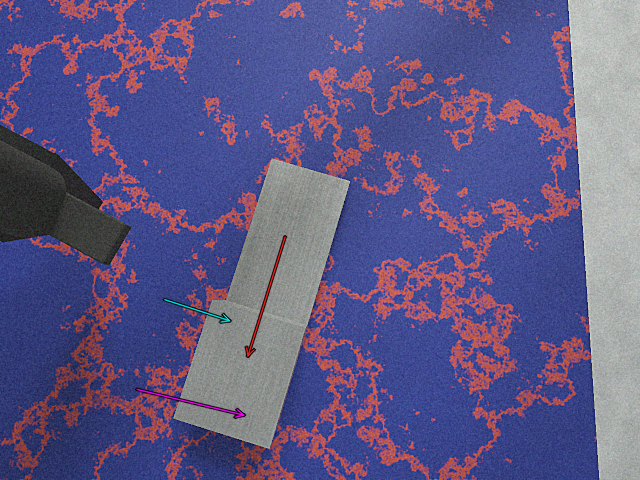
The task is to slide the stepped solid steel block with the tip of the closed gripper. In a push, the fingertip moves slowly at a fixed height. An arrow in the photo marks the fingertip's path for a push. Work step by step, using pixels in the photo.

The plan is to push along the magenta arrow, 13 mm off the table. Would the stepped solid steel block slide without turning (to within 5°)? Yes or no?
Center of mass: (260, 327)
Path: (136, 389) to (243, 415)
Looking along the push, its line passes 52 mm right of the center of mass.
Pushing on the right turns it counterclockwise.
Answer: No
